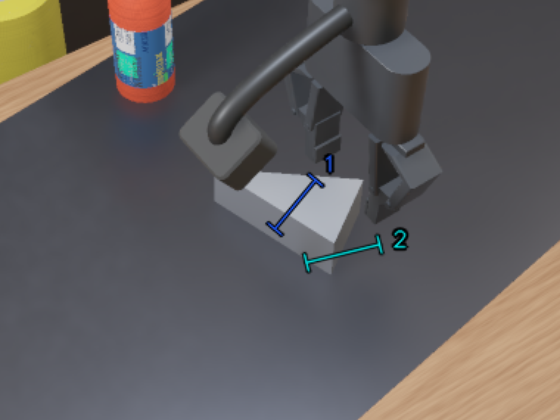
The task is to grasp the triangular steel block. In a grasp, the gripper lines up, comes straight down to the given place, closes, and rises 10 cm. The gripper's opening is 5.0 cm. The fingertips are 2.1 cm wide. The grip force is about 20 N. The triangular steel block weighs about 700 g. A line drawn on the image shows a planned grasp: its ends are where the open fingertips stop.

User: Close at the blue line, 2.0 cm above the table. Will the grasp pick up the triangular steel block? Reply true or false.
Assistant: true
